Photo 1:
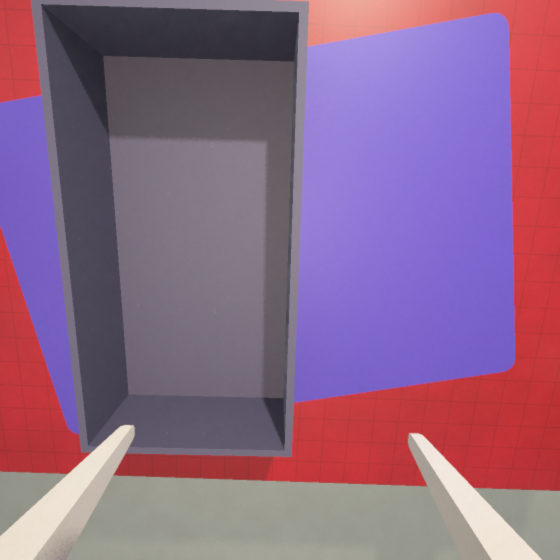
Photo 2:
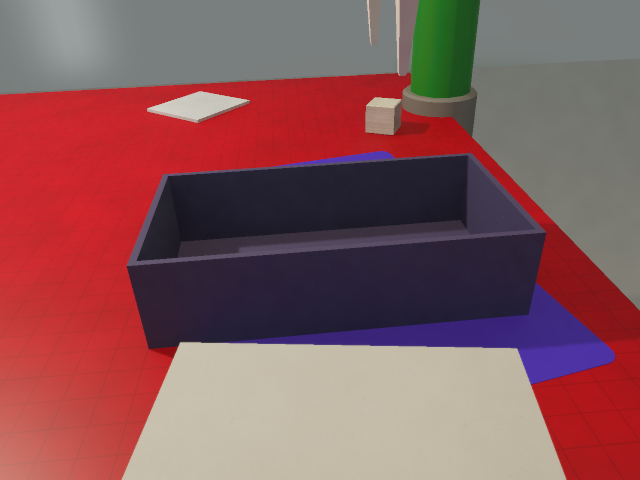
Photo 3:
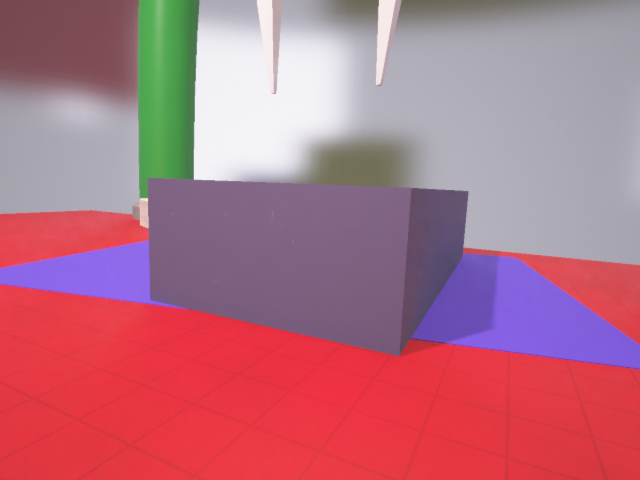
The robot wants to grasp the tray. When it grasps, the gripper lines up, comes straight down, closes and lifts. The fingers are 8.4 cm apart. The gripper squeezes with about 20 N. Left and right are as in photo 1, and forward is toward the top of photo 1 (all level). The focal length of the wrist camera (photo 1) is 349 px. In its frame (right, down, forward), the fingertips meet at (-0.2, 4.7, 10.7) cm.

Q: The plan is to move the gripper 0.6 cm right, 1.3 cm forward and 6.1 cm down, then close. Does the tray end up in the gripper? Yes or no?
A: No

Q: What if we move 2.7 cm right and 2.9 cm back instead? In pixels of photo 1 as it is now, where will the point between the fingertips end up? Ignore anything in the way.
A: (354, 511)

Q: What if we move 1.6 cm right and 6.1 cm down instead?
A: (308, 351)
